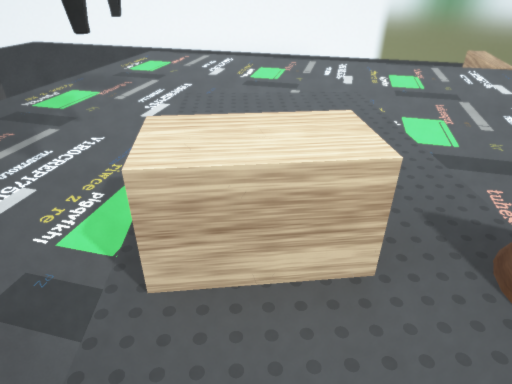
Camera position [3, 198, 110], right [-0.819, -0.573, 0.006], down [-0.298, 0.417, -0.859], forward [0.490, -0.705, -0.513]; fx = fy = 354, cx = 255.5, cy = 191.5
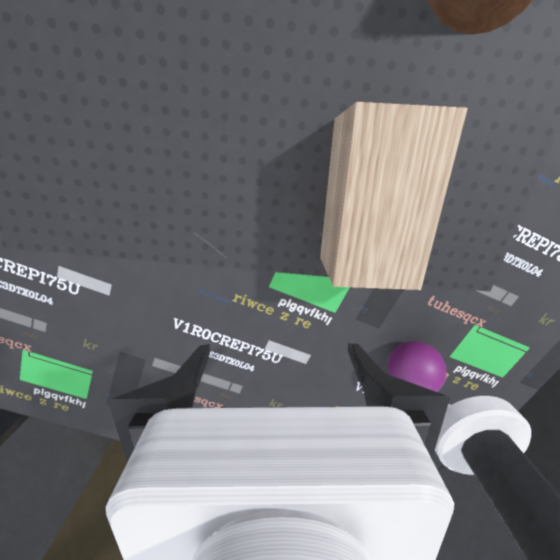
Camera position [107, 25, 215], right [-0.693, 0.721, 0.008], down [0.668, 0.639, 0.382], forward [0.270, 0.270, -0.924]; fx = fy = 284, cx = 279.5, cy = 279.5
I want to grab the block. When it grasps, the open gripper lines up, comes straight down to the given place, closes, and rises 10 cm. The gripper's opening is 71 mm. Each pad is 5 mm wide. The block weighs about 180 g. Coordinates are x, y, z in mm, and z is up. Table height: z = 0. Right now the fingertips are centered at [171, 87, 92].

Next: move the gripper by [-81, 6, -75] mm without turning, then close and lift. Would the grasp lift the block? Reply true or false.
true

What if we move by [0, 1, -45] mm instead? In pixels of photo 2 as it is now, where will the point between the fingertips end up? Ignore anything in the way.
[280, 307]

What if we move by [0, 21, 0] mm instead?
[307, 370]
